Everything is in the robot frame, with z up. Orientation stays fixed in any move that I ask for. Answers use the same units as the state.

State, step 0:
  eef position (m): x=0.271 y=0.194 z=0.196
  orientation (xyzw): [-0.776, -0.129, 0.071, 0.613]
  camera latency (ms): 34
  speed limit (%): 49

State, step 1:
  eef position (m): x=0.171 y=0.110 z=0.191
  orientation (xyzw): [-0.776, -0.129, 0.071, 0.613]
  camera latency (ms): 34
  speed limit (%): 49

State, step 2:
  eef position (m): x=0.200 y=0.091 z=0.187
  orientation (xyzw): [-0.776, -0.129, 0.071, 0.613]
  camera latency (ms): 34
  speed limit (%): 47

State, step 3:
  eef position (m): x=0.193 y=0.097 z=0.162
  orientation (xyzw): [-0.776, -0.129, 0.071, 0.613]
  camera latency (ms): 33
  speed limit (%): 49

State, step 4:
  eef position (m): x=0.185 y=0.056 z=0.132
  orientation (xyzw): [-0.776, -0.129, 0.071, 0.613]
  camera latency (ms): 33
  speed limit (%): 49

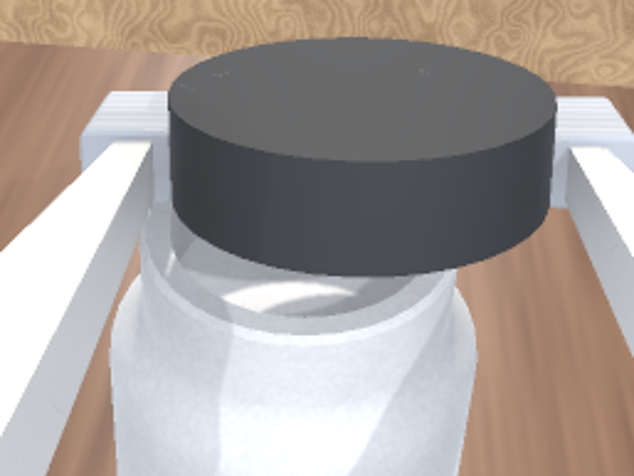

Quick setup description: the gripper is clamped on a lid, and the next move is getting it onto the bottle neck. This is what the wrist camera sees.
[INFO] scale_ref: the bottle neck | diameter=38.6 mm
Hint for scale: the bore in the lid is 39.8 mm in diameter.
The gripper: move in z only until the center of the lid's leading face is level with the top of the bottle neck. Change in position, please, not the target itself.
x=0.000 y=0.000 z=-0.008

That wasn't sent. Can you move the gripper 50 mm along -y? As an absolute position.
x=0.185 y=0.006 z=0.132

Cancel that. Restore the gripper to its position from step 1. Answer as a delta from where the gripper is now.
x=-0.014 y=0.054 z=0.059
